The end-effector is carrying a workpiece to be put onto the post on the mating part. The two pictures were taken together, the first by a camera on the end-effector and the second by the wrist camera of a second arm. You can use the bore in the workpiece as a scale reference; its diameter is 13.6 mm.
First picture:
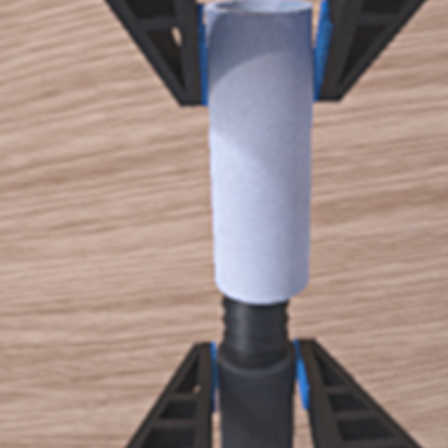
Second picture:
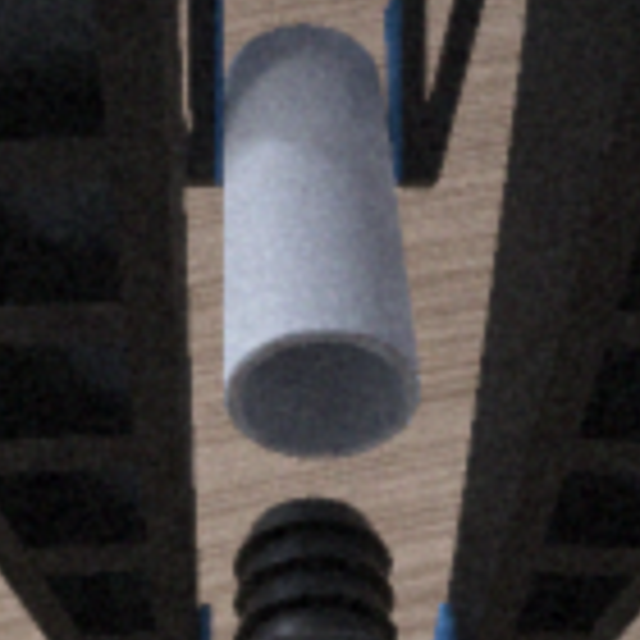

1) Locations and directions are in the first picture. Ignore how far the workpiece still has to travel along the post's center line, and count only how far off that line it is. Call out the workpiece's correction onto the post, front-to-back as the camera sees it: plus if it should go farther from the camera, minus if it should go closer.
+9 mm
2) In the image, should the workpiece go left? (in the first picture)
Yes
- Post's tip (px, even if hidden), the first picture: (255, 286)
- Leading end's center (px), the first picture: (262, 279)
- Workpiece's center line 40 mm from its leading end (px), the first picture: (259, 48)
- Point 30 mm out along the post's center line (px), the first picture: (252, 134)
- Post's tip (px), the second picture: (311, 534)
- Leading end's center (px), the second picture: (322, 399)
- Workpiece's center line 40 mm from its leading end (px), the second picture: (304, 121)
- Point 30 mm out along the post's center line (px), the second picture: (299, 295)
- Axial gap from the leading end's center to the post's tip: 7 mm
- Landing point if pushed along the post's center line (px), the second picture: (326, 463)
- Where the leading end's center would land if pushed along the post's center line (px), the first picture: (262, 313)
